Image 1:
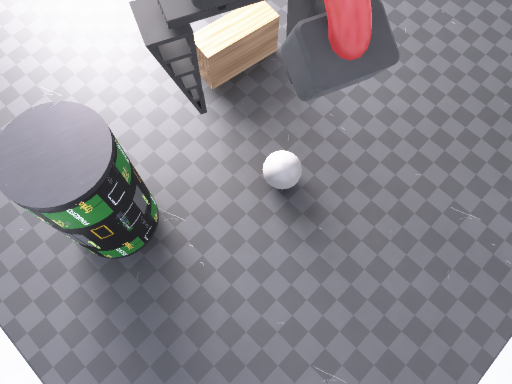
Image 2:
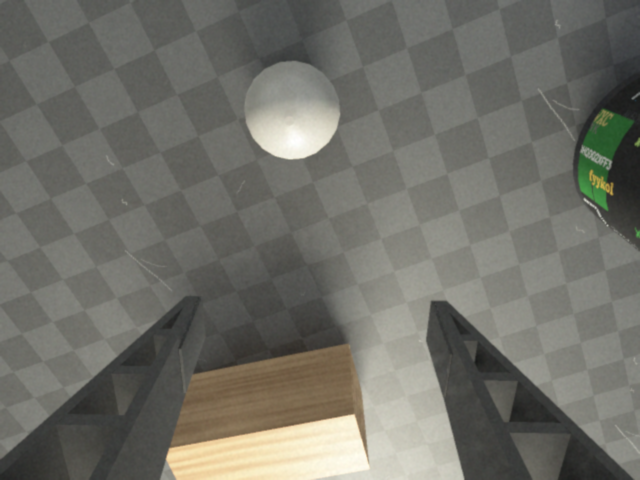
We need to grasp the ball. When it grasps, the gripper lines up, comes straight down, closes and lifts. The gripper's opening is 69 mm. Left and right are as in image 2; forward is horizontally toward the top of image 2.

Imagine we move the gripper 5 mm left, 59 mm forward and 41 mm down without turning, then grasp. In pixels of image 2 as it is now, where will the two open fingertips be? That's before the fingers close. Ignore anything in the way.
(197, 98) and (404, 103)

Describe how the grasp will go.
It's held firmly, and lifts cleanly.
